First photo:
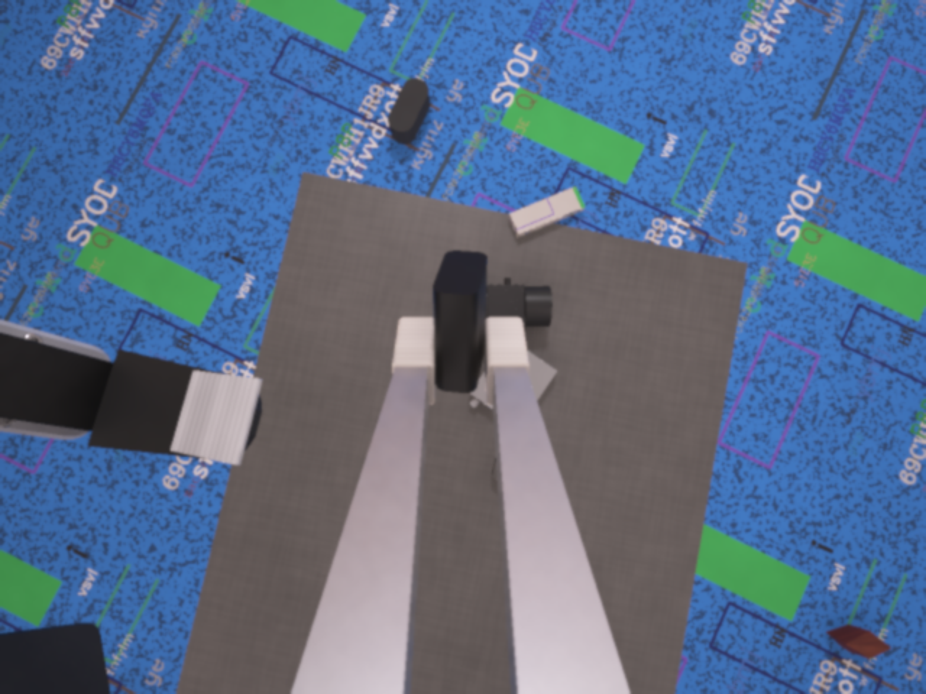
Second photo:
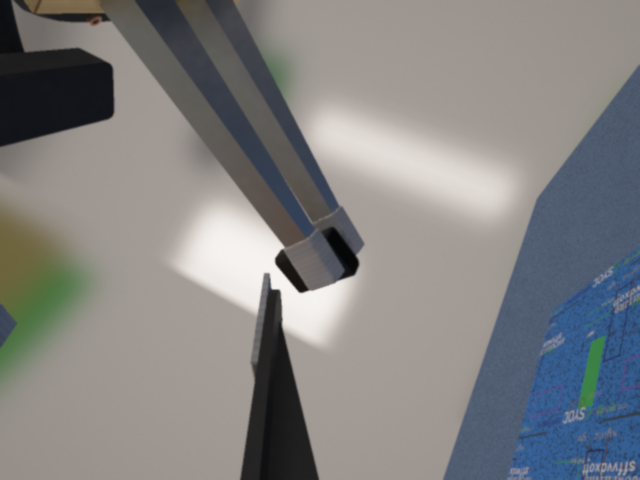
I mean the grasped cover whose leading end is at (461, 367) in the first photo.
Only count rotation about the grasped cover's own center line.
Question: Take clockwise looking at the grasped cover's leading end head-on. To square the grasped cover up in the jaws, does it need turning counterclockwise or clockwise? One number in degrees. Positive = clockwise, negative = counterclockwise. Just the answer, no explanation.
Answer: +9
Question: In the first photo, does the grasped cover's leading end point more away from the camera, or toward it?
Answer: Away
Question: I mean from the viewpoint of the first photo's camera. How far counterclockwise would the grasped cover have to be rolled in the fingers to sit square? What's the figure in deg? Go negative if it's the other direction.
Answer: +9
